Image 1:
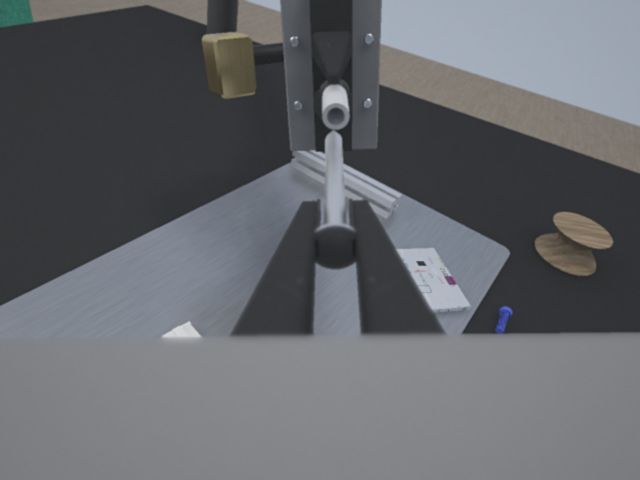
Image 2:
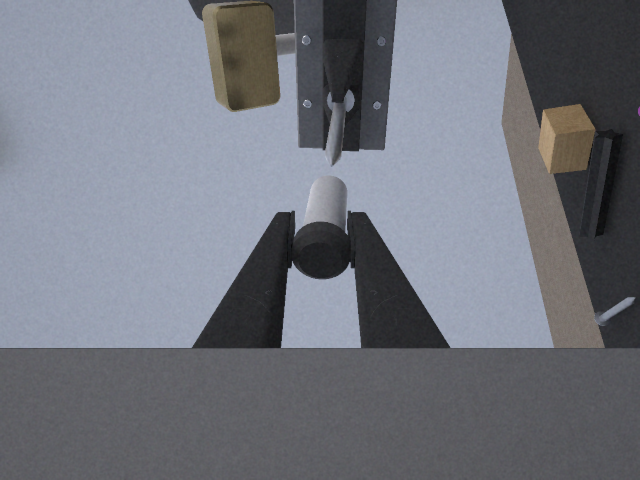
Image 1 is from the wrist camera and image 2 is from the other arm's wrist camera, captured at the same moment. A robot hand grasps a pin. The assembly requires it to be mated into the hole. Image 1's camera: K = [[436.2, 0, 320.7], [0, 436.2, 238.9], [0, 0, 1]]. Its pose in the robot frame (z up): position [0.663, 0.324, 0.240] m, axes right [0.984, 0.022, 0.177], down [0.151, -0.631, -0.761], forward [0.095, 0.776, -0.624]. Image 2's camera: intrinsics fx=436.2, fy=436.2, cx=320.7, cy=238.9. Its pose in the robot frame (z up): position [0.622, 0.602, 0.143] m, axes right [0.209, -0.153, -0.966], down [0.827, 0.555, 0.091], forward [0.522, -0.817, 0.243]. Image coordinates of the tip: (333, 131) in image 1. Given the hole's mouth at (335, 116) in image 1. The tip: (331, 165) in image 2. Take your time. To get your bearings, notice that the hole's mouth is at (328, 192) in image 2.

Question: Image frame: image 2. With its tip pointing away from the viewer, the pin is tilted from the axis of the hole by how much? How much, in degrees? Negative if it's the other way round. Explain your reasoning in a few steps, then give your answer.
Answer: Tip at (331, 165)
50 mm back along its center line: (338, 116)
If it were straight, that would be at (338, 117)
The difference has a component of 1.1 px toward the viewer
At about 2.37 px/mm, that's 1.1 / 2.37 = 0.5 mm
Its tail end leans asin(0.5 / 50) = 1° that way, so its tip points away from the viewer
=> 1

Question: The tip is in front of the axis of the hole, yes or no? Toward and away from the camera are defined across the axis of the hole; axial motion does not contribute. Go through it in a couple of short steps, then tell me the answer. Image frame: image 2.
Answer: Image 2: tip at (331, 165), hole at (328, 192)
Image 1: tip at (333, 131), hole at (335, 116)
Let g be the gap along the axis, d the offset away from image 2's camera, and s the offset to the right in image 2
s ≈ -0.3 mm
In image 2 it looks 8.6 mm out along the axis: 0.46 g - 0.89 d = 8.6
In image 1 it looks -1.2 mm across the axis (right is positive): 1.0 d + 0.07 s = -1.2
Solving: g = 16.4 mm, d = -1.2 mm
=> Yes

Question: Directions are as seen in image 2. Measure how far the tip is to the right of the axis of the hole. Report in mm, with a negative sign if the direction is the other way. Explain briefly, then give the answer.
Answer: Tip at (331, 165), hole at (328, 192)
Gap along the axis ≈ 16.6 mm
Pushed straight in, it lands at (328, 188)
Its miss has a component of 1.0 px to the left
Scale that way ≈ 3.43 px/mm
Offset = 1.0 / 3.43 = 0.3 mm
=> -0.3

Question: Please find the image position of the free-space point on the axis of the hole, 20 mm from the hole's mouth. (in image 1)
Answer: (337, 135)

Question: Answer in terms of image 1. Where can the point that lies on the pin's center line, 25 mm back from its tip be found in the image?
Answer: (334, 160)

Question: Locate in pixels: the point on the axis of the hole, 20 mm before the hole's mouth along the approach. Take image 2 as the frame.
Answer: (332, 164)

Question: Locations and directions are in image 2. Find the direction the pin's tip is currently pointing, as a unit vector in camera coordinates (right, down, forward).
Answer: [-0.08, 0.55, -0.83]

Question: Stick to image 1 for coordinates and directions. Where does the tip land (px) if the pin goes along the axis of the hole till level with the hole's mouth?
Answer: (332, 116)
